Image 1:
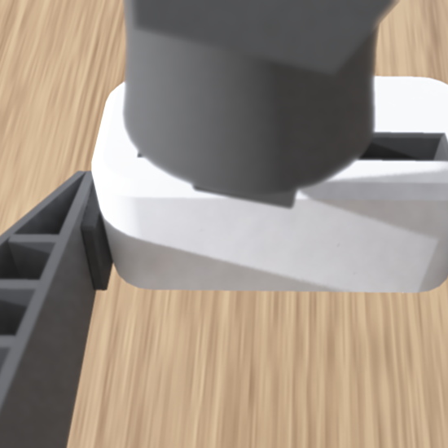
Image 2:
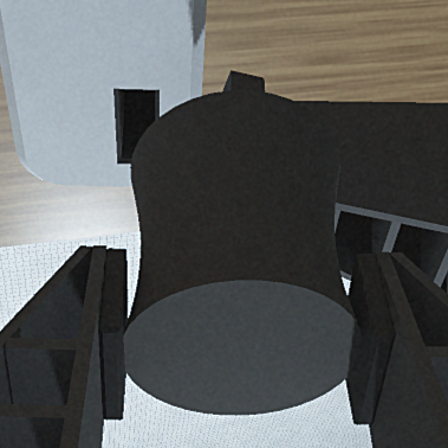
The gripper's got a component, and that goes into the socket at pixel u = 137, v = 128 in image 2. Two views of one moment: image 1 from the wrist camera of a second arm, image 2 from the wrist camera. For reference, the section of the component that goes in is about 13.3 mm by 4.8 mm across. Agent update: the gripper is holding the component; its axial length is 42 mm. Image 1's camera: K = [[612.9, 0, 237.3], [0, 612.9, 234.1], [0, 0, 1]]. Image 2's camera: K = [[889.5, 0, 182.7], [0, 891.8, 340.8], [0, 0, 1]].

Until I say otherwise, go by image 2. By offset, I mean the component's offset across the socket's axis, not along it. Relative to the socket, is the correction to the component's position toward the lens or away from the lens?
Away from the lens
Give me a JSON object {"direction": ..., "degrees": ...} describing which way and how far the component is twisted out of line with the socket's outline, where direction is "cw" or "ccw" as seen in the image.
{"direction": "cw", "degrees": 14}
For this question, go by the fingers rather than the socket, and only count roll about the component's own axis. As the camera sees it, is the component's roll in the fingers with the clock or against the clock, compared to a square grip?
with the clock
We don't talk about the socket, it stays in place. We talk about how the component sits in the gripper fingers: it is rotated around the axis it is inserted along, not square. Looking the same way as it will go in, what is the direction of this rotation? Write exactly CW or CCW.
CW
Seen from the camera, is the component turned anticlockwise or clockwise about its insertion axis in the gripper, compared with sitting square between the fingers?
Clockwise
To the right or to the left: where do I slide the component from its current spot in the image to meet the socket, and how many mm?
To the left, 14 mm
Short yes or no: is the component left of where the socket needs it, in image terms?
No
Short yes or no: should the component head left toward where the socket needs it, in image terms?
Yes
